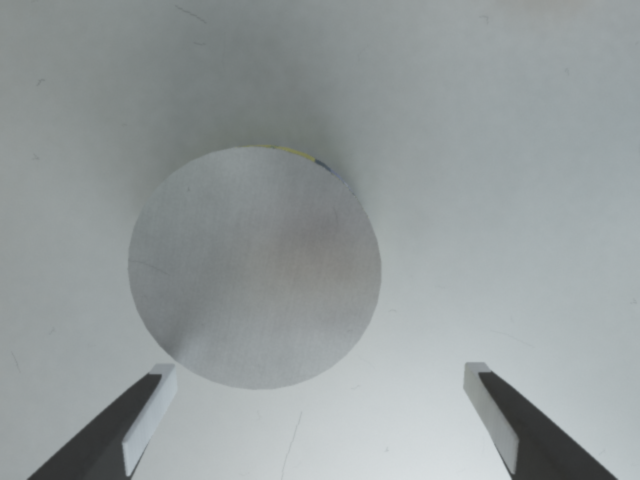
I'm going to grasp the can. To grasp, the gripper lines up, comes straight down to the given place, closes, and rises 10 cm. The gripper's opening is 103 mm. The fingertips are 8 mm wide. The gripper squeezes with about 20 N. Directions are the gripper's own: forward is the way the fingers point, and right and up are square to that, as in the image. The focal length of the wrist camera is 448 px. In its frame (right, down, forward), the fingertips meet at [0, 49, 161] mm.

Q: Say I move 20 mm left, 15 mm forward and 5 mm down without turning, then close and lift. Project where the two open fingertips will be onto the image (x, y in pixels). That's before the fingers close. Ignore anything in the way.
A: [139, 370] and [401, 369]

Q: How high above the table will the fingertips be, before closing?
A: 18 mm

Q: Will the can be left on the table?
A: Yes.

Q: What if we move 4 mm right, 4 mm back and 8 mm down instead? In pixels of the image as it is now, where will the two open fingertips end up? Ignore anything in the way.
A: [185, 404] and [475, 403]

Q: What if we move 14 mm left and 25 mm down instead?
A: [143, 438] and [420, 437]

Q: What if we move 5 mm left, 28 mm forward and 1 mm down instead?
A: [185, 345] and [430, 343]

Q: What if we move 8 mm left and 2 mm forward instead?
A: [156, 374] and [438, 372]
